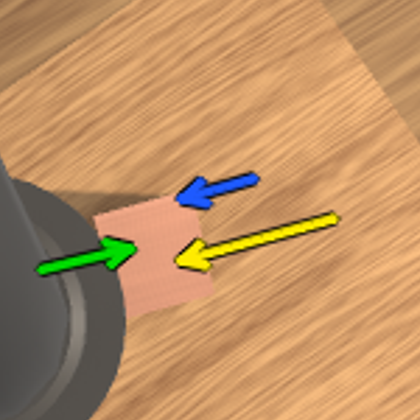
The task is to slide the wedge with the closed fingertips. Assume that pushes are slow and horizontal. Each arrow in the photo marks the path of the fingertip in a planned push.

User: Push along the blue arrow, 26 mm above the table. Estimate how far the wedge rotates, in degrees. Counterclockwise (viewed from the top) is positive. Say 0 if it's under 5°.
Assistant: 13
